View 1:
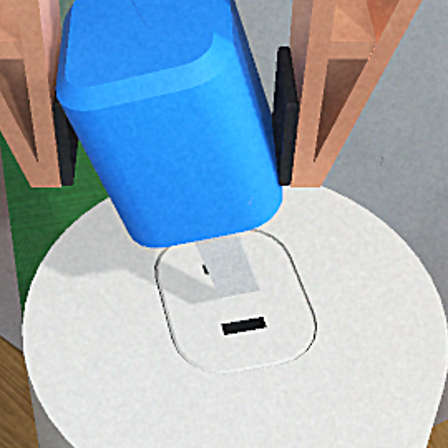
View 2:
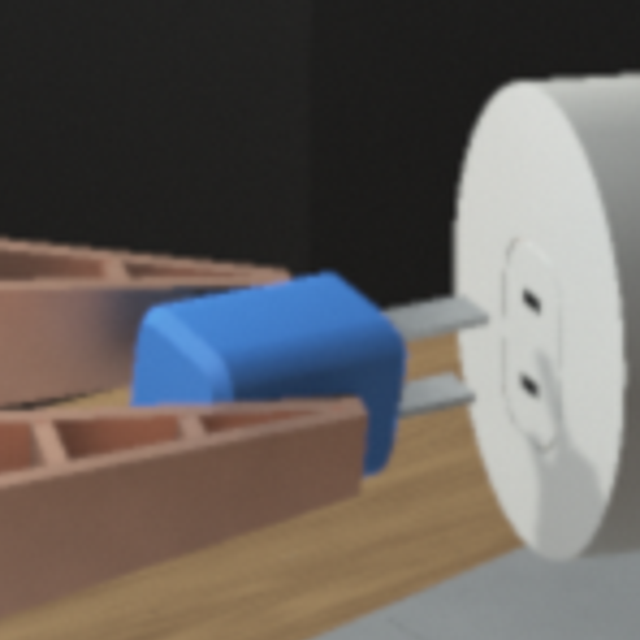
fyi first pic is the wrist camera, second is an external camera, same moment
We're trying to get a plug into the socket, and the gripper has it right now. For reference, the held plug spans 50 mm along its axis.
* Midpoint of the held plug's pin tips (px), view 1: [237, 258]
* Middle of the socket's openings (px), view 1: [233, 295]
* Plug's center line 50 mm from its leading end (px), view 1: [138, 21]
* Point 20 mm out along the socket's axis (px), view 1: [238, 209]
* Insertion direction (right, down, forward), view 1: [0.00, 0.77, 0.64]
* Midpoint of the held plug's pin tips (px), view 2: [471, 348]
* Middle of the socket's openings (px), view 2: [531, 344]
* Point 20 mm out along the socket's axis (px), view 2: [398, 356]
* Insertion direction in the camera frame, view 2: [0.94, -0.09, 0.34]
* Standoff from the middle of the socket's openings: 8.9 mm
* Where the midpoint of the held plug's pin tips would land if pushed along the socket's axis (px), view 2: [530, 343]
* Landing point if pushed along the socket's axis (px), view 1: [235, 295]
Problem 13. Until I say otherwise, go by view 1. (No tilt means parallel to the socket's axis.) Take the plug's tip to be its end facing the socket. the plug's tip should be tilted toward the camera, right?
yes
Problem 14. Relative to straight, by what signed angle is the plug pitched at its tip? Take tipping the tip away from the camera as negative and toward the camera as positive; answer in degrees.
-5.4°
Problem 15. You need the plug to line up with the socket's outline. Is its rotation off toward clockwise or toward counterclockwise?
It's off toward clockwise.
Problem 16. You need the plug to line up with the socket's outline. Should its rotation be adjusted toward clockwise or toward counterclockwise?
It should be adjusted toward counterclockwise.
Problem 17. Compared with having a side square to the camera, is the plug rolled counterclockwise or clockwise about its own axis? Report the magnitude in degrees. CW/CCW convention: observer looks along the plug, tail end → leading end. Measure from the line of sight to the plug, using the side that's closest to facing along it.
Clockwise, 14.9 degrees
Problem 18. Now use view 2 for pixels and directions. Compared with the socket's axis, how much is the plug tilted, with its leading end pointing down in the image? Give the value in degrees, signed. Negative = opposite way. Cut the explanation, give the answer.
-5.6
